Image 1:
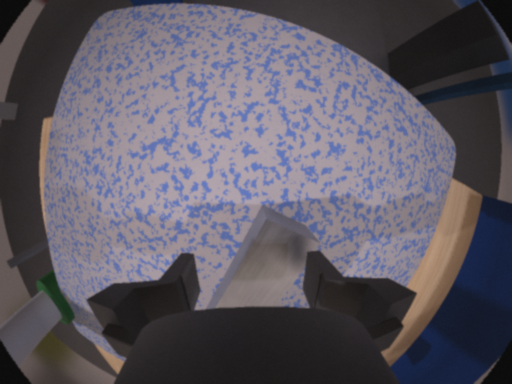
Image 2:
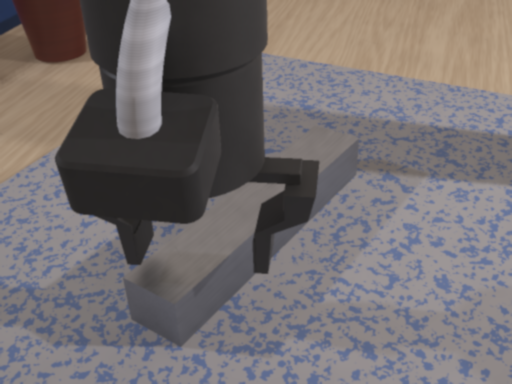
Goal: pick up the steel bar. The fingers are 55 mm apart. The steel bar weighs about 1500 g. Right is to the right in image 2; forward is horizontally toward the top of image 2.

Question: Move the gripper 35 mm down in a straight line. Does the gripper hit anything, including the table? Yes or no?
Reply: Yes
